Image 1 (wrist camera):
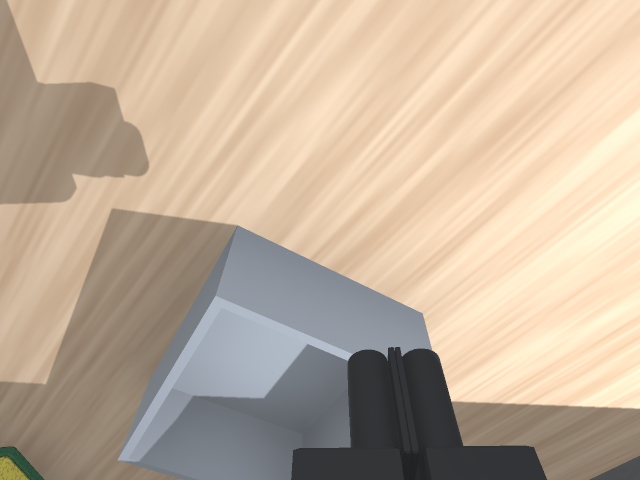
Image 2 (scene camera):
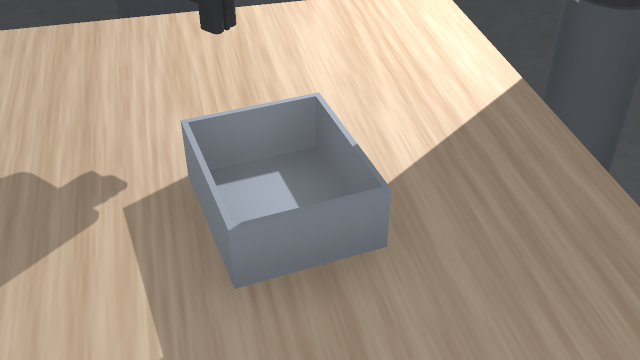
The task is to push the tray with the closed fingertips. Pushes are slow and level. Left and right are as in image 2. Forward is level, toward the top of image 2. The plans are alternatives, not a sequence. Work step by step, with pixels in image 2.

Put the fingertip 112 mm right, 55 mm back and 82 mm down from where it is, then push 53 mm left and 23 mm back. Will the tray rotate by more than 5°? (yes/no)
Center of mass: [280, 188]
Path: [383, 172] to [306, 193]
Looking along the push, its line passes 1 mm right of the center of mass.
That leaves almost no lever to turn it.
Answer: no

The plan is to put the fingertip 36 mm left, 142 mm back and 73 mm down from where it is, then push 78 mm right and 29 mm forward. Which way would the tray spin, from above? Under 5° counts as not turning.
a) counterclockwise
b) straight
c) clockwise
Center of mass: [280, 188]
Path: [140, 251] to [277, 218]
Looking along the push, its line passes 25 mm right of the center of mass.
Pushing on the right turns it counterclockwise.
Answer: a

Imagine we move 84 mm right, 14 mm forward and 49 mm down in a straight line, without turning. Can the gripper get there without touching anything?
Path of the gripper's tip: [218, 26] to [341, 79]
Height above the table: 88 mm to 39 mm
Nothing is in the way.
Answer: Yes.

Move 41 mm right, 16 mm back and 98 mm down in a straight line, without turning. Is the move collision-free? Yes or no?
Path of the gripper's tip: [218, 26] to [283, 156]
Height above the table: 88 mm to -9 mm
After 71 mm, a finger hits the tray at [253, 105].
Answer: No

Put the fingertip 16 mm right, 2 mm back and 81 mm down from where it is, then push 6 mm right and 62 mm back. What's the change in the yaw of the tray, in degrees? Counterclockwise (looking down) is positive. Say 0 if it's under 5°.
Center of mass: [280, 188]
Path: [248, 127] to [250, 179]
Looking along the push, its line passes 20 mm right of the center of mass.
Pushing on the right turns it counterclockwise.
Answer: 22
